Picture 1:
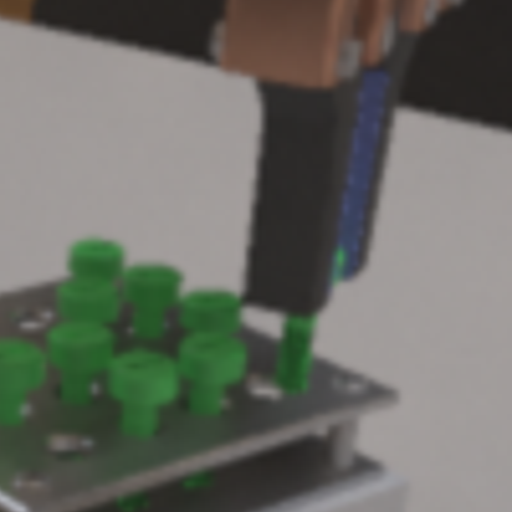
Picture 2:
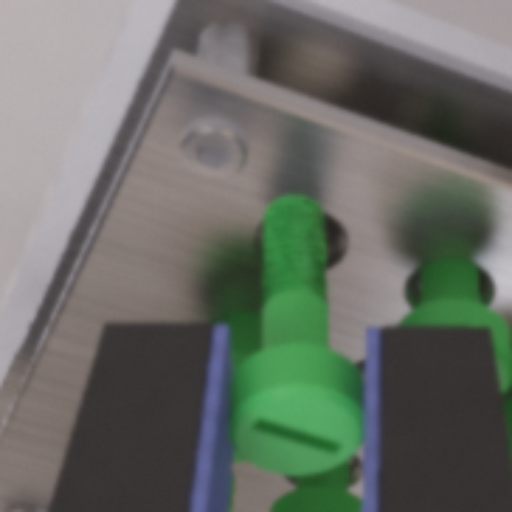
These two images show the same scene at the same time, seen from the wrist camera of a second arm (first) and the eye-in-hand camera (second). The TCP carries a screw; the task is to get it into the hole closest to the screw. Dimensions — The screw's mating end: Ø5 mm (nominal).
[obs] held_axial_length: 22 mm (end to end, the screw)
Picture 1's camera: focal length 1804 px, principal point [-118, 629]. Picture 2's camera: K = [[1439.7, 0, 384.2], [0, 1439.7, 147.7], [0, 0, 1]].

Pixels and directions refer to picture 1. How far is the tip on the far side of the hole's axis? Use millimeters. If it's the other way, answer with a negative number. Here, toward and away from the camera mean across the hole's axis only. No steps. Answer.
-0.4
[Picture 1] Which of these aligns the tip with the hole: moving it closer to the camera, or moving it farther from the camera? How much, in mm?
Farther, 0.4 mm
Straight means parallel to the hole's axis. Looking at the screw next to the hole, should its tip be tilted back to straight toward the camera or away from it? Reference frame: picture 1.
Its tip should be tilted back toward the camera.
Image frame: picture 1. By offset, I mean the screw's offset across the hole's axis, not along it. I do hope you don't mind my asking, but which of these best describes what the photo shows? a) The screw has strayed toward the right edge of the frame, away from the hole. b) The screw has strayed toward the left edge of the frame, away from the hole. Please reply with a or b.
a
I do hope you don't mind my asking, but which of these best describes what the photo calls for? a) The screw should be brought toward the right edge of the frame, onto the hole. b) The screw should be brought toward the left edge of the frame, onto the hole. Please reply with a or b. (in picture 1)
b
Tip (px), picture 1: [290, 386]
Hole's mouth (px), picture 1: [269, 385]
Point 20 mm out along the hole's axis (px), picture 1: [288, 258]
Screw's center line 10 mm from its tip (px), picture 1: [298, 326]
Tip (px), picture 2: [294, 216]
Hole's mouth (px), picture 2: [301, 241]
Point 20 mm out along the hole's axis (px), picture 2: [286, 439]
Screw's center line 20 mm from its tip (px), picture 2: [297, 412]
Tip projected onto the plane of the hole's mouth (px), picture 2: [294, 213]
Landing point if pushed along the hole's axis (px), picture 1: [289, 388]
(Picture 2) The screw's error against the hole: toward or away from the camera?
Toward
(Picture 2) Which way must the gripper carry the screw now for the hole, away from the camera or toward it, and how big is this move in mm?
Away from the camera, 3.0 mm.
